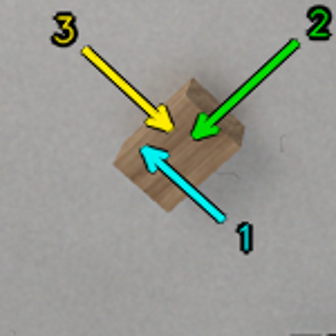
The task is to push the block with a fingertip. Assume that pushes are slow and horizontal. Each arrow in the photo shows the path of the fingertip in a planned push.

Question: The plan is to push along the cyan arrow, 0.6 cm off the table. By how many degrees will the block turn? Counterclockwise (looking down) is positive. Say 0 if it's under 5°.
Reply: -60
